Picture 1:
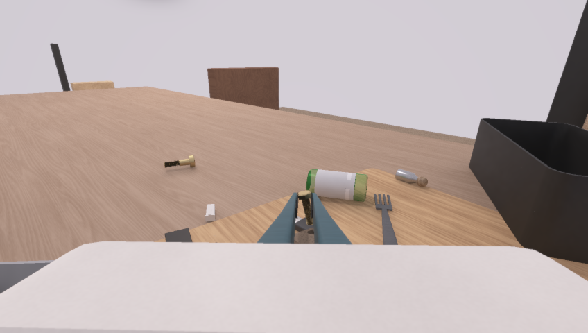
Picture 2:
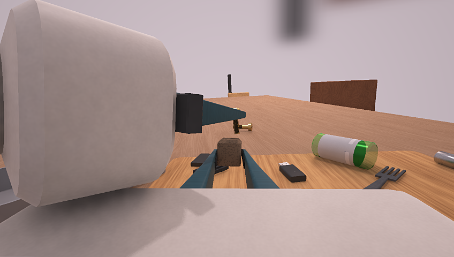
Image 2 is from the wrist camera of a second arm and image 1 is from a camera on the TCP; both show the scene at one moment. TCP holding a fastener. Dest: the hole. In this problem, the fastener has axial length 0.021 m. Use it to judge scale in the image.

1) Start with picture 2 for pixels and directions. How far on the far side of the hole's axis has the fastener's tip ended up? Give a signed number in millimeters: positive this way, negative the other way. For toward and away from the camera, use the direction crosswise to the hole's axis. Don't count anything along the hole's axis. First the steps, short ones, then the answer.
Picture 2: leading end at (237, 133), hole at (233, 138)
Picture 1: leading end at (310, 223), hole at (311, 232)
Let g be the gap along the axis, d the offset away from picture 2's camera, and s the offset to the right in picture 2
s ≈ 2.9 mm
In picture 2 it looks 3.8 mm out along the axis: 1.0 g + 0.09 d = 3.8
In picture 1 it looks -0.2 mm across the axis (right is positive): -0.65 d + 0.76 s = -0.2
Solving: g = 3.5 mm, d = 3.7 mm
=> 3.7
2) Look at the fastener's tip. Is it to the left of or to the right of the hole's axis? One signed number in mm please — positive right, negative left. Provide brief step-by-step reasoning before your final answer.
Leading end at (237, 133), hole at (233, 138)
Gap along the axis ≈ 3.5 mm
Pushed straight in, it lands at (236, 138)
Its miss has a component of 3.5 px right
Scale that way ≈ 1.24 px/mm
Offset = 3.5 / 1.24 = 2.8 mm
=> 2.8
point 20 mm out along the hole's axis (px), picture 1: (310, 200)
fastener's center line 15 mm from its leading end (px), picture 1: (305, 201)
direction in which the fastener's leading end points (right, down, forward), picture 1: [0.21, 0.96, 0.20]
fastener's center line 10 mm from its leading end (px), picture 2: (235, 121)
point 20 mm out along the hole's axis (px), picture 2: (233, 113)
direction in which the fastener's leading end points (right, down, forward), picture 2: [0.11, 0.99, -0.06]
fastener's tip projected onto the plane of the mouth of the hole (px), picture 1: (310, 228)
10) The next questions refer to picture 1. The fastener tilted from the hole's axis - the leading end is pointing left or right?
right
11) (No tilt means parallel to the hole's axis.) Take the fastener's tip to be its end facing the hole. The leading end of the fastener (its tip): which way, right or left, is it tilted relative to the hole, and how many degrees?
Right, 9°
